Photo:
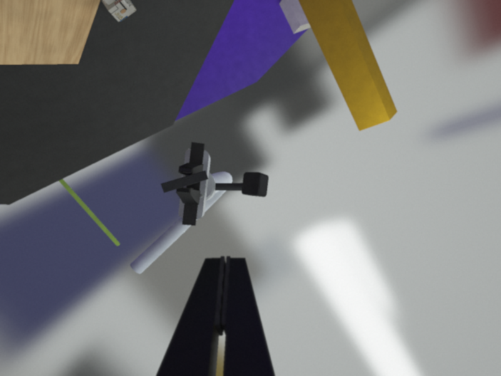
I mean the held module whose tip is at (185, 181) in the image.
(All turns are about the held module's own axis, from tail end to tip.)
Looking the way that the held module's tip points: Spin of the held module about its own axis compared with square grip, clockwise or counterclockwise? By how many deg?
Clockwise, 25°
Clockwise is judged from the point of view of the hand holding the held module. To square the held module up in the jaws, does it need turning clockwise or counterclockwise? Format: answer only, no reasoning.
Counterclockwise
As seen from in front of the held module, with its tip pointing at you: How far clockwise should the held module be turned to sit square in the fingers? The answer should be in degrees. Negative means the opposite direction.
25
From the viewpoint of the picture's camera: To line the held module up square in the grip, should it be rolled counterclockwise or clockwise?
Clockwise
